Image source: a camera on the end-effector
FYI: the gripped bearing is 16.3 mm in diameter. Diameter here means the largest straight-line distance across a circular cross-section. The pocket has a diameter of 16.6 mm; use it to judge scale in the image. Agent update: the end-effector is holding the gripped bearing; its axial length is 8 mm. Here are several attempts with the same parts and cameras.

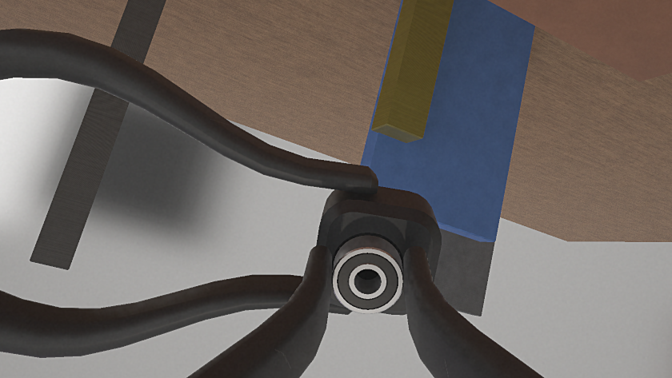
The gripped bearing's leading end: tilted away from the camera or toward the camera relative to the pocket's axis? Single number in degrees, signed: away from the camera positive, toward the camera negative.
0
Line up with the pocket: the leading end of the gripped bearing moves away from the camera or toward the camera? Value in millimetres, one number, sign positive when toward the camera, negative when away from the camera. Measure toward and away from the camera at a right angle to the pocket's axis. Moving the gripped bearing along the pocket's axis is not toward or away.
0.1

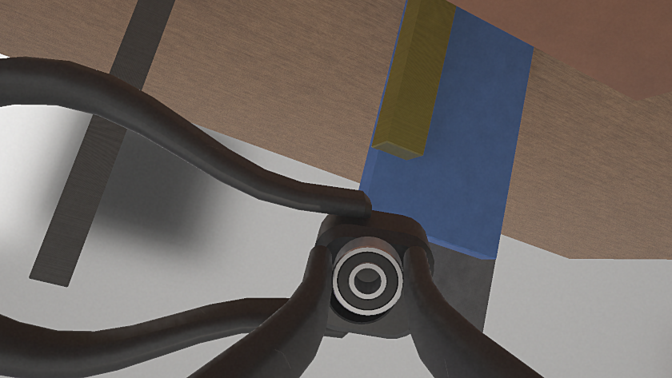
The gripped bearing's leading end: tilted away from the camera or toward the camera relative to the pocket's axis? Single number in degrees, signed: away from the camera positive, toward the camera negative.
3
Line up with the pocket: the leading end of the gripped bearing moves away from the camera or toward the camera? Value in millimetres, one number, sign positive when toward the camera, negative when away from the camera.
-5.7
